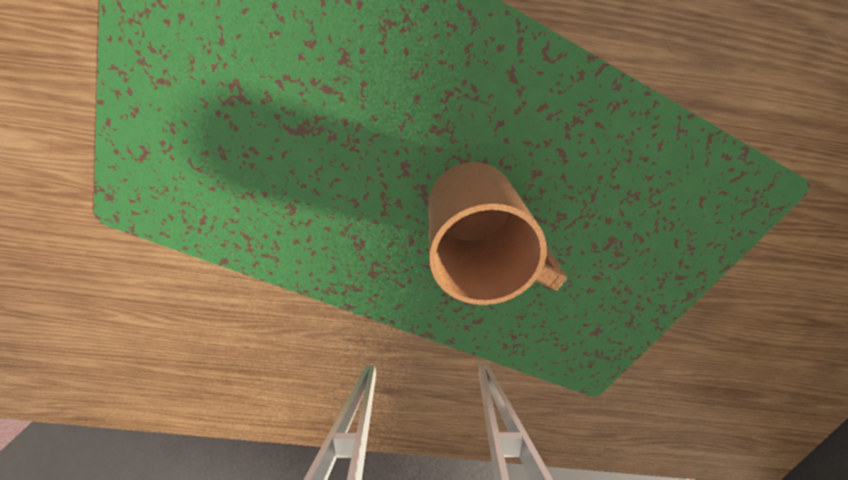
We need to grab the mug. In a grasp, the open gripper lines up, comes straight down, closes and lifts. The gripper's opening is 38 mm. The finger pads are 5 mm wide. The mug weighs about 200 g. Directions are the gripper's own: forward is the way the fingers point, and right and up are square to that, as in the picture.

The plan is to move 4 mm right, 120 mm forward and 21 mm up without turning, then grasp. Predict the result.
A finger hits the mug on the way in.

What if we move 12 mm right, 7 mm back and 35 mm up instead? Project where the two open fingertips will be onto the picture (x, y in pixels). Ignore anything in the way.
[403, 307] and [529, 306]

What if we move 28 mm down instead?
[381, 418] and [475, 418]

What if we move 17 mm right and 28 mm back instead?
[421, 445] and [549, 445]

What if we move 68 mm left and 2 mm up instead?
[189, 366] and [293, 365]

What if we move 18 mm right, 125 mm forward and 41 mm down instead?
[424, 275] and [476, 274]

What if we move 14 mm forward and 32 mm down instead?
[384, 396] and [470, 395]

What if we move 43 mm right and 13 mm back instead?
[498, 399] and [613, 399]
